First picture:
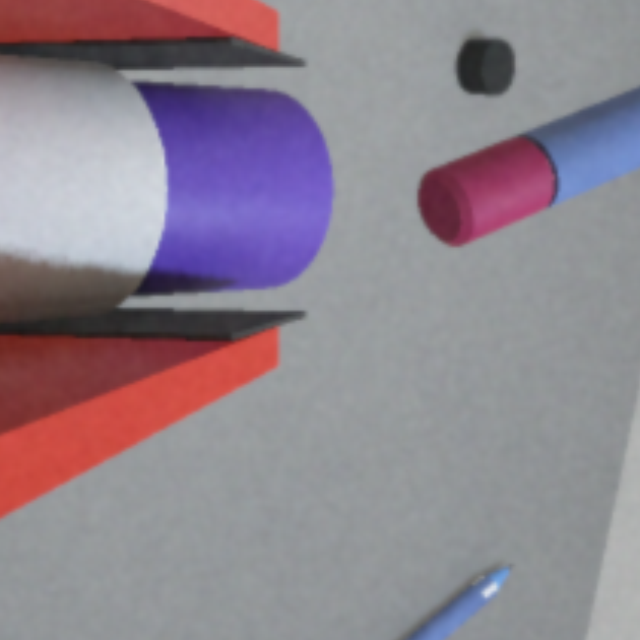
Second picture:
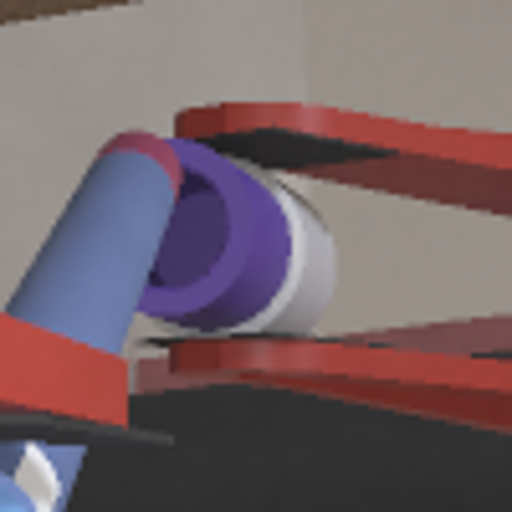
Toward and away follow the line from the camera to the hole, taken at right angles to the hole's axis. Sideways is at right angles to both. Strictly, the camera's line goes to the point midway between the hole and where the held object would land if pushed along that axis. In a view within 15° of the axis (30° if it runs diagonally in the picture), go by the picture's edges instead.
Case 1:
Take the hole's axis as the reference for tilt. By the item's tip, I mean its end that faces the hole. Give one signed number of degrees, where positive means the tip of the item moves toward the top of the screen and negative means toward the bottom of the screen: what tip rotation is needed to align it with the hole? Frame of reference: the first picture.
18
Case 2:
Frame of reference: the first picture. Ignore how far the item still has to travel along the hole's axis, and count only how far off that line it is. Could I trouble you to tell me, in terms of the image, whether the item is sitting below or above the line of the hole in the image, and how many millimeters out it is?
Below, 2.5 mm
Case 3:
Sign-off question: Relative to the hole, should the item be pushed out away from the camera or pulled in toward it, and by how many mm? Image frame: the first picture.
Out away from the camera, 3.3 mm
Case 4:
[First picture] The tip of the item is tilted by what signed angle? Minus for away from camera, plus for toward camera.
-11°
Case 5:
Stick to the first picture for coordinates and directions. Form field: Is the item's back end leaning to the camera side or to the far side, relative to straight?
The back end leans 11° to the camera side.
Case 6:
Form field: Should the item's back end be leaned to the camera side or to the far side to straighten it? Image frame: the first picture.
The back end should be leaned 11° to the far side.
